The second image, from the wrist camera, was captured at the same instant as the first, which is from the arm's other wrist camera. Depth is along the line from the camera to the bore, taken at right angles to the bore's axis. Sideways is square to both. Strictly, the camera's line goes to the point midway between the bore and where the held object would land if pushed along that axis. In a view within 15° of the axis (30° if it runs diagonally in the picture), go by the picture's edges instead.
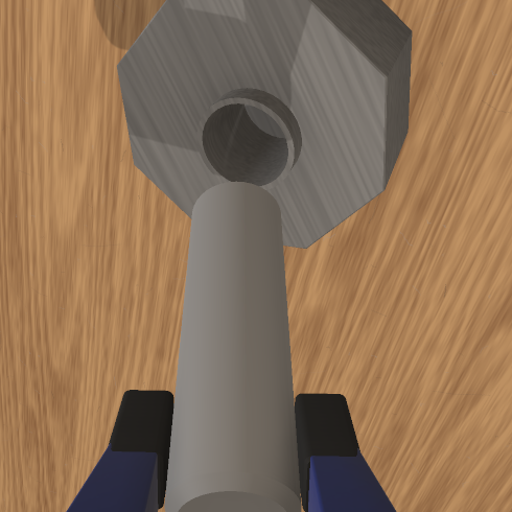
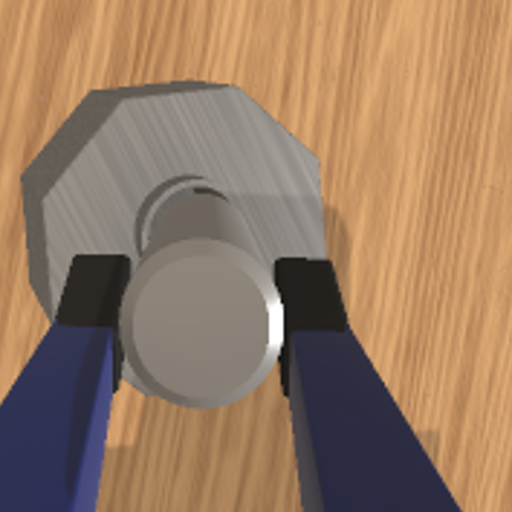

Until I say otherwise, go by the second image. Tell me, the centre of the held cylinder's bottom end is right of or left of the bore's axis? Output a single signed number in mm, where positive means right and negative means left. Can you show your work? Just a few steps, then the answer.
Leading end at [202, 242], bore at [195, 235]
Gap along the axis ≈ 26.2 mm
Pushed straight in, it lands at [167, 219]
Its miss has a component of 28.0 px left
Scale that way ≈ 3.63 px/mm
Offset = 28.0 / 3.63 = 7.7 mm
So: -7.7

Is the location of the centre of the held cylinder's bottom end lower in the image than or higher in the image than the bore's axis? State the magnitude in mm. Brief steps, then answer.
Leading end at [202, 242], bore at [195, 235]
Gap along the axis ≈ 26.2 mm
Pushed straight in, it lands at [167, 219]
Its miss has a component of 18.2 px up in the image
Scale that way ≈ 3.84 px/mm
Offset = 18.2 / 3.84 = 4.7 mm
So: 4.7 mm higher

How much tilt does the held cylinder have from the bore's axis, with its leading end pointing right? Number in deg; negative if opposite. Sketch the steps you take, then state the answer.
Leading end at [202, 242]
50 mm back along its center line: [201, 283]
If it were straight, that would be at [304, 309]
The difference has a component of 94.7 px left
At about 5.43 px/mm, that's 94.7 / 5.43 = 17.4 mm
Its back end leans asin(17.4 / 50) = 20° that way, so its leading end points right
So: 20

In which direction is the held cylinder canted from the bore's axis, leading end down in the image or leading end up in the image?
down
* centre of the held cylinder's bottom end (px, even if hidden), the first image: [236, 212]
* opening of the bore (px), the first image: [244, 146]
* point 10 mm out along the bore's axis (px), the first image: [231, 162]
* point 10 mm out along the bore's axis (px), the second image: [208, 243]
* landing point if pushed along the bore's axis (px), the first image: [270, 165]

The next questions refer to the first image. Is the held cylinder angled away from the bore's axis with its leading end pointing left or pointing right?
left
